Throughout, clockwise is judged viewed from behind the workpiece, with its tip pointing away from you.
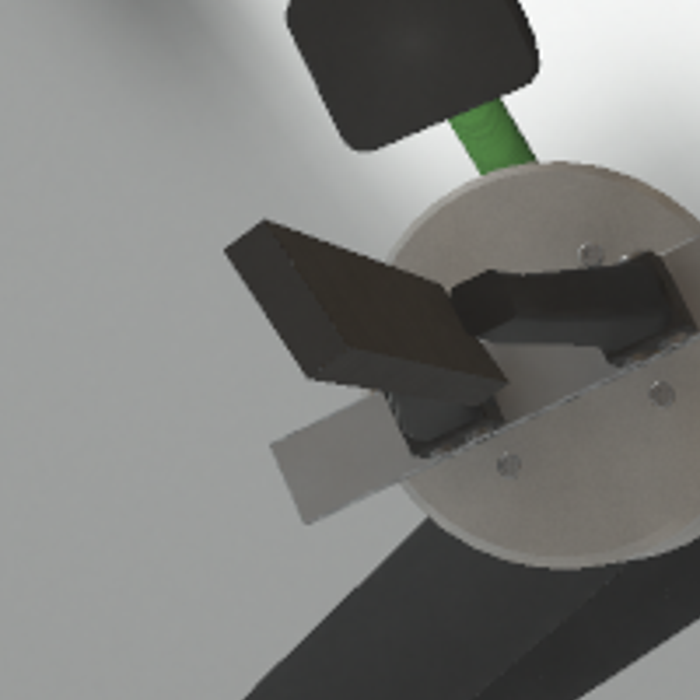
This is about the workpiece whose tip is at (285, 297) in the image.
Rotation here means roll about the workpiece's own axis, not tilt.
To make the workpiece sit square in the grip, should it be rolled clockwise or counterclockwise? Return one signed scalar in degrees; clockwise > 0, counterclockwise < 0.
-9.5
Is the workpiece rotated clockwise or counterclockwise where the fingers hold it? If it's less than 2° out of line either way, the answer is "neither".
Clockwise
